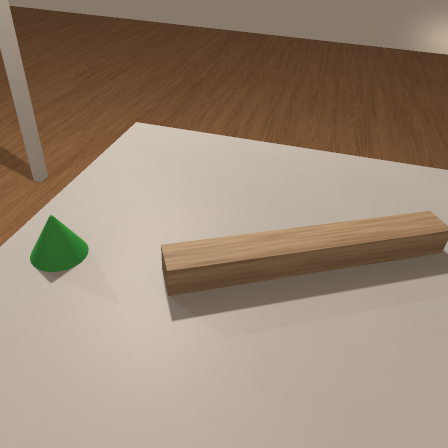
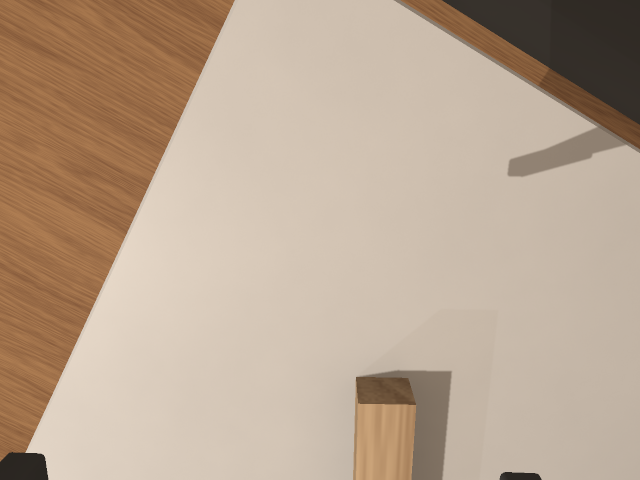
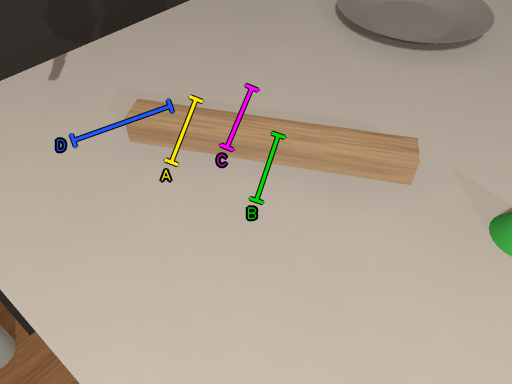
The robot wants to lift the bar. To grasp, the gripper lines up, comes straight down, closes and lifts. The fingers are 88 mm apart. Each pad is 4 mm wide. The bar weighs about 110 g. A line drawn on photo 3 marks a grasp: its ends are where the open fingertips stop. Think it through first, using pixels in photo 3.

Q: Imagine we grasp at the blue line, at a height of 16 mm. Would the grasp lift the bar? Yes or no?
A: Open fingertips: (73, 140) and (170, 106)
Way in: clear.
The fingers overlap it by 10 mm from their tips.
They only catch its edge, so the first finger pushes it aside.
Answer: No
